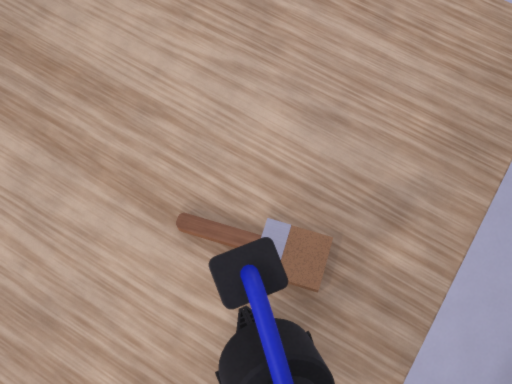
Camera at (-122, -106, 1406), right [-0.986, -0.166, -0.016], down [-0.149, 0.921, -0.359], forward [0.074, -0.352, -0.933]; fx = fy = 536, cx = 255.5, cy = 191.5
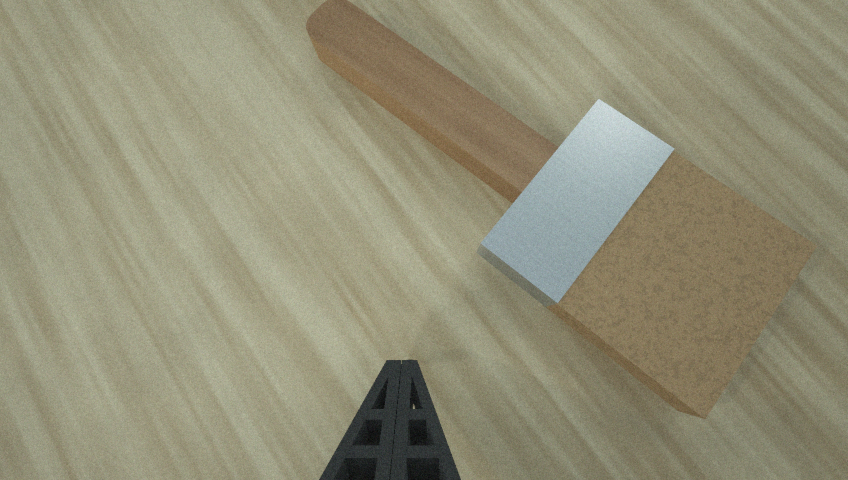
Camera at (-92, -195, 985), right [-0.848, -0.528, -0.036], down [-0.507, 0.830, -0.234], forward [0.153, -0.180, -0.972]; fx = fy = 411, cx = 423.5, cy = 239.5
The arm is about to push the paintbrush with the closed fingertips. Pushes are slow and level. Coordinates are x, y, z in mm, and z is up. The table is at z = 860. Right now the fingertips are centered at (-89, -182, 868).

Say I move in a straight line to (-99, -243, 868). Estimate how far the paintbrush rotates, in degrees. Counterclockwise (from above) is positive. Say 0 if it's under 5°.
0
